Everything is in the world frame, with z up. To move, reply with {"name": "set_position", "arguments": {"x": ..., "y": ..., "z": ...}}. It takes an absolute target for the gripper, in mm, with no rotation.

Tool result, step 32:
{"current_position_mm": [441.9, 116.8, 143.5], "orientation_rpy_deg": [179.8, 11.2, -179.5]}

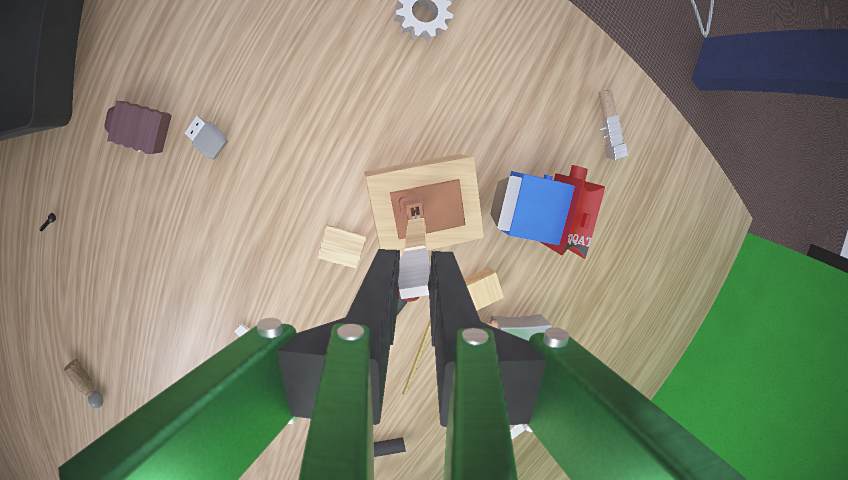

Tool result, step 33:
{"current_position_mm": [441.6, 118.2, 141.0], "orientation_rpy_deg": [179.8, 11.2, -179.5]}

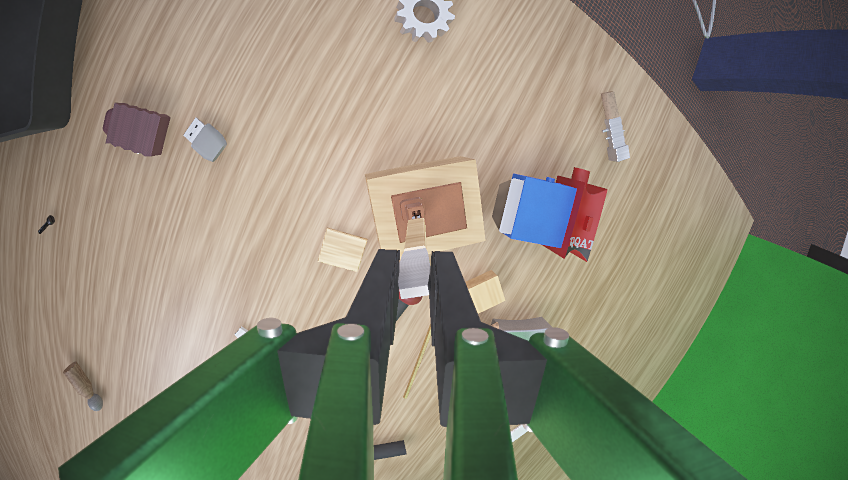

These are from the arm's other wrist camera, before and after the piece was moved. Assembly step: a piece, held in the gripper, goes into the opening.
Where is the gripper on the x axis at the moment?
441.6
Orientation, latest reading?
[179.8, 11.2, -179.5]
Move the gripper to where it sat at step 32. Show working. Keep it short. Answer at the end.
Now at [441.6, 118.2, 141.0]
Move by [0.3, -1.4, 2.5]
x: 441.6 + 0.3 = 441.9
y: 118.2 - 1.4 = 116.8
z: 141.0 + 2.5 = 143.5
So: {"name": "set_position", "arguments": {"x": 441.9, "y": 116.8, "z": 143.5}}
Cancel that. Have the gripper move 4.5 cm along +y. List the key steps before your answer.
Now at [441.6, 118.2, 141.0]
Move by [0.0, 45.0, 0.0]
x: 441.6 + 0.0 = 441.6
y: 118.2 + 45.0 = 163.2
z: 141.0 + 0.0 = 141.0
So: {"name": "set_position", "arguments": {"x": 441.6, "y": 163.2, "z": 141.0}}
